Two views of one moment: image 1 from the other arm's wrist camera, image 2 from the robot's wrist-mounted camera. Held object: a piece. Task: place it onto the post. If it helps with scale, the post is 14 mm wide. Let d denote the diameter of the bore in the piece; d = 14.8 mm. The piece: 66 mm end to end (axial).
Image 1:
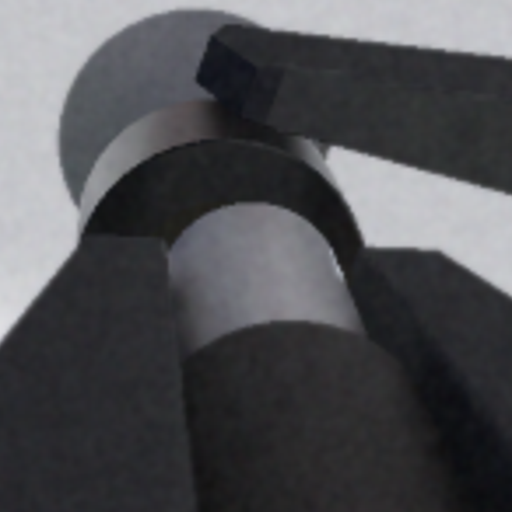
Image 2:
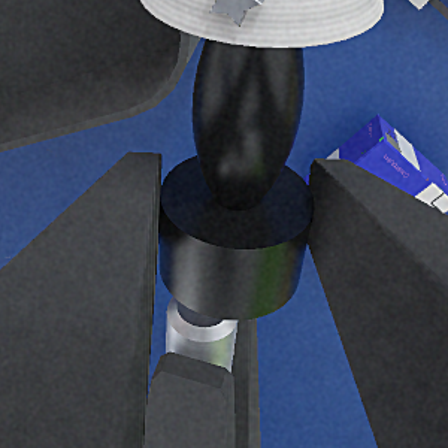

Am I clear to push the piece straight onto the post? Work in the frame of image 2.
Not yet. Move the piece 4.1 mm left and 0.6 mm to the near side. Then guide it straight on.
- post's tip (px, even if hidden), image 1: (248, 281)
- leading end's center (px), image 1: (220, 282)
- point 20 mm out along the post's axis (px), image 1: (232, 212)
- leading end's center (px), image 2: (228, 266)
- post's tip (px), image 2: (203, 306)
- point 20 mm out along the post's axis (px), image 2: (209, 230)
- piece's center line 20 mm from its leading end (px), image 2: (238, 180)
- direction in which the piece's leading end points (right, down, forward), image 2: [-0.02, 0.79, 0.61]
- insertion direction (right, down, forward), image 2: [-0.02, 0.79, 0.62]
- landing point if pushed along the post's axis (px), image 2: (224, 306)
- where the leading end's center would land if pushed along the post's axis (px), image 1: (228, 326)
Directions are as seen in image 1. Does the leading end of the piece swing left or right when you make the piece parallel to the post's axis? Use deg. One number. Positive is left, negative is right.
1
